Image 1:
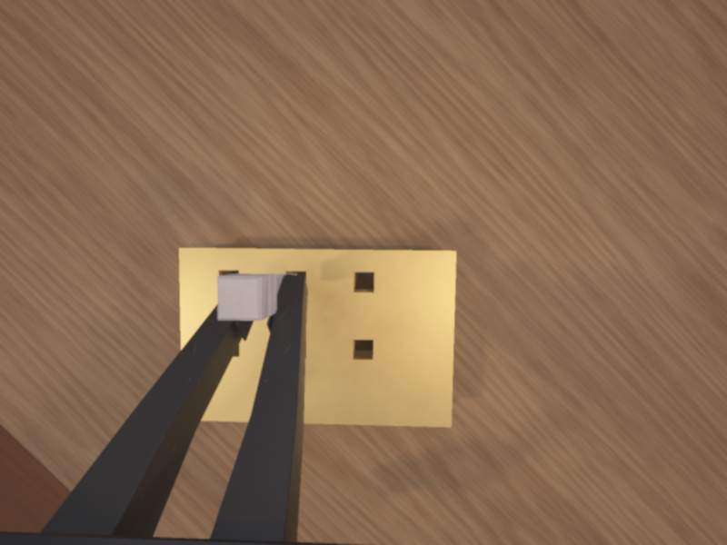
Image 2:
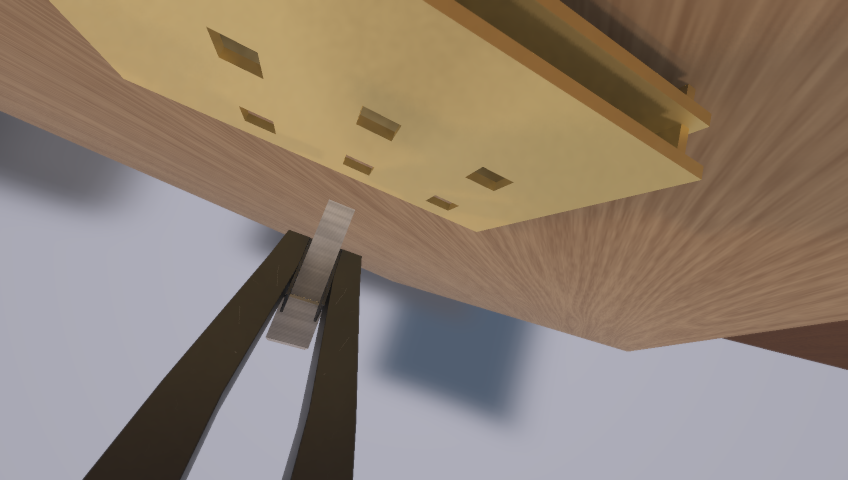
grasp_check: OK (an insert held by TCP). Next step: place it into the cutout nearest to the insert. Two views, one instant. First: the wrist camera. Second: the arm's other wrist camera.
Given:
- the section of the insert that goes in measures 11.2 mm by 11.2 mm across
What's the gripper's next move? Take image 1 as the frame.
It's lined up and straight, so guide it straight in.
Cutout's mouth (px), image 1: [296, 281]
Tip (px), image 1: [286, 284]
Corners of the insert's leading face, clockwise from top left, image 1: [276, 273], [297, 274], [297, 294], [276, 293]
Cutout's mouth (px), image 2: [358, 165]
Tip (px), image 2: [340, 207]
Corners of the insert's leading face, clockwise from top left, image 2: [329, 199], [355, 209], [351, 214], [327, 204]
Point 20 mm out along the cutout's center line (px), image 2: [341, 206]
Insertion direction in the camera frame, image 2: [0.31, -0.93, 0.20]
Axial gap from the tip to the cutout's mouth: 20.3 mm
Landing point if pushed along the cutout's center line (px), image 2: [357, 165]
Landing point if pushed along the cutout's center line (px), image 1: [296, 281]
